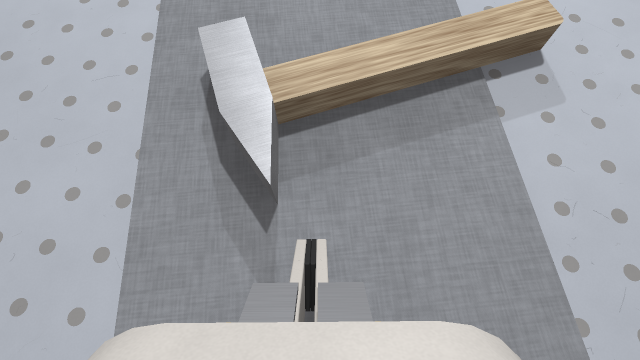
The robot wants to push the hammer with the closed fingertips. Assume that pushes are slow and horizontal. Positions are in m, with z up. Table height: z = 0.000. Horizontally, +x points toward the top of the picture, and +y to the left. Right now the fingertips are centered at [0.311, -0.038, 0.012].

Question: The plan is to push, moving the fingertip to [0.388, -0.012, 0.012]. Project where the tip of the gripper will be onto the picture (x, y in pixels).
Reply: [266, 116]

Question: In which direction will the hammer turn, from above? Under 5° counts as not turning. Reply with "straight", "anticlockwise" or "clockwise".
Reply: clockwise
